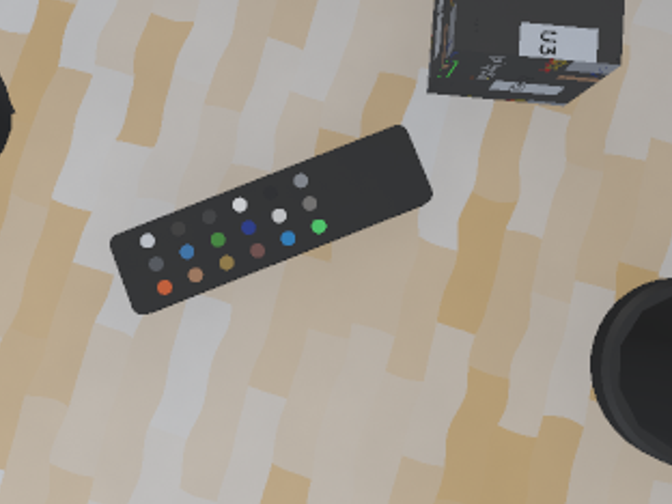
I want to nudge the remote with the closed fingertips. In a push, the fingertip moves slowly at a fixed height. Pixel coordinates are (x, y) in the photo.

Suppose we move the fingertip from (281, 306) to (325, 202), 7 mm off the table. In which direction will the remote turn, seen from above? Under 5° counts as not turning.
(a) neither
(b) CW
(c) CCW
c
